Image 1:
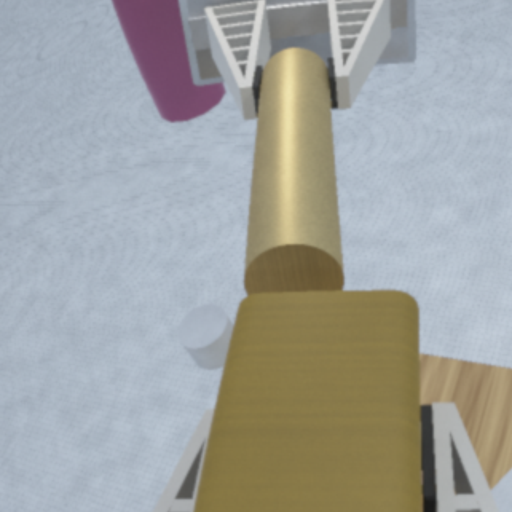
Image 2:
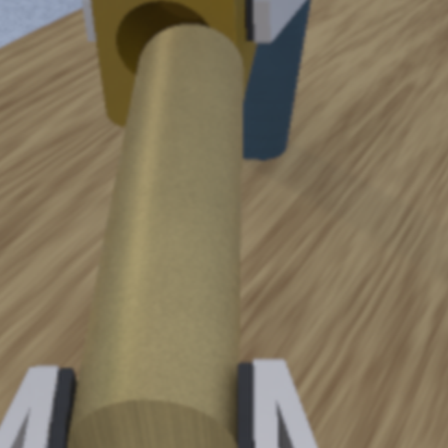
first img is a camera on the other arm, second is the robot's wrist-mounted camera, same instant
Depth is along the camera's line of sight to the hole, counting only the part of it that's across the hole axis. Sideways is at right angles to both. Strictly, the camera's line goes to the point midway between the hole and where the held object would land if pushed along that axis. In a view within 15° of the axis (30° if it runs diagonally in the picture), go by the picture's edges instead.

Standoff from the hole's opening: 21.8 mm
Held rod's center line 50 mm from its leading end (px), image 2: [175, 209]
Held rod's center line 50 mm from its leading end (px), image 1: [294, 160]
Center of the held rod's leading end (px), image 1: [294, 282]
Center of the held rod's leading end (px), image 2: [190, 71]
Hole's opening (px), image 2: [165, 44]
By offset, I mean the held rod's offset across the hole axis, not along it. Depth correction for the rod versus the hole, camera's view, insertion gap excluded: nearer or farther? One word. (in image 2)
farther
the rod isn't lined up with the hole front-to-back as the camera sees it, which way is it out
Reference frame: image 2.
forward, toward the camera
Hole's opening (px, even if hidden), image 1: [335, 373]
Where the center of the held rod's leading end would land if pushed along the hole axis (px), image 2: [207, 24]
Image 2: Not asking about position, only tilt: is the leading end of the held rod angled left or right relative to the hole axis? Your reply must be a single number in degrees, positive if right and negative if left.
-6
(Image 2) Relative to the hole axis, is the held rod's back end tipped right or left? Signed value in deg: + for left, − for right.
-6
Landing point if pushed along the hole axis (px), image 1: [281, 355]
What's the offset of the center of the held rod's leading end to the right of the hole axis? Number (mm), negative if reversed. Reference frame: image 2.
7.5
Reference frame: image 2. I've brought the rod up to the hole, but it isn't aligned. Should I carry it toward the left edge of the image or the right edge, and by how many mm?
The left edge, 7.5 mm
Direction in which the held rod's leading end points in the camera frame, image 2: [-0.02, -0.73, 0.69]
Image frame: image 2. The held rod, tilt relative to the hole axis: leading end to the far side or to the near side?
Far side
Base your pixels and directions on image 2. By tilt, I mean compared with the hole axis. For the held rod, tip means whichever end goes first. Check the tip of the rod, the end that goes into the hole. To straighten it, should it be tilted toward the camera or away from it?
Toward the camera
